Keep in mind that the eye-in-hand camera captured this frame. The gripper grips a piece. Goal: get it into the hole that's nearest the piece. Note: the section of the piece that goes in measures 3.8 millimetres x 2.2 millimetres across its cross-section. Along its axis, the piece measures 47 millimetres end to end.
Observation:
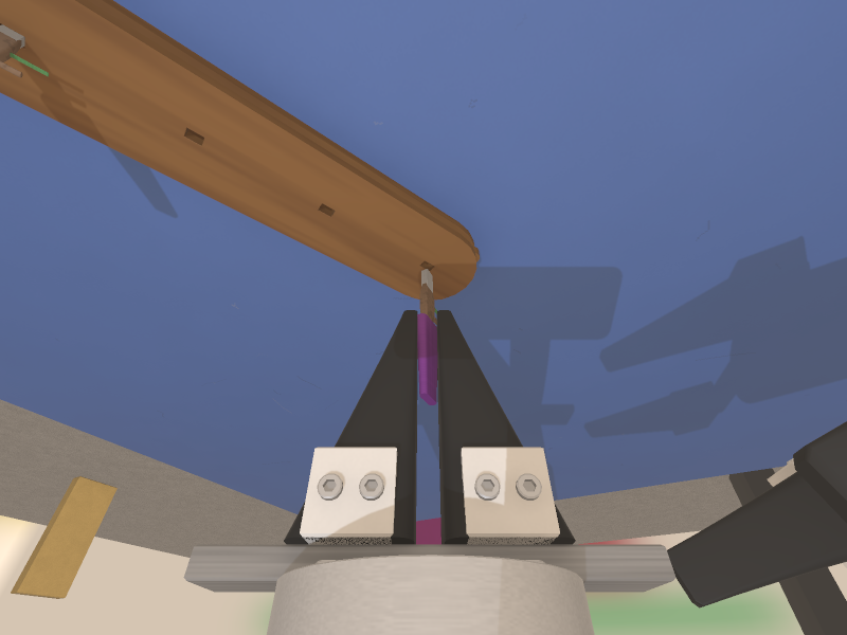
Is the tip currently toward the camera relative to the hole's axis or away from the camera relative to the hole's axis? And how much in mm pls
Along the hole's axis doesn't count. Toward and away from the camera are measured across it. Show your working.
Tip at (427, 273), hole at (427, 266)
Gap along the axis ≈ 5.0 mm
Pushed straight in, it lands at (426, 263)
Its miss has a component of 3.1 px toward the camera
Scale that way ≈ 2.21 px/mm
Offset = 3.1 / 2.21 = 1.4 mm
Answer: 1.4 mm toward
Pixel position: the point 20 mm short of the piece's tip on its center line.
(427, 318)
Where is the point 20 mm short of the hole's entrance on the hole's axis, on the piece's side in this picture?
(427, 309)
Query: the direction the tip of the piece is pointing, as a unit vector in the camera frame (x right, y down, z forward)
[0.00, -0.75, 0.66]
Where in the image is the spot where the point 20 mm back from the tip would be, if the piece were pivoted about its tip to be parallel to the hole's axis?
(427, 318)
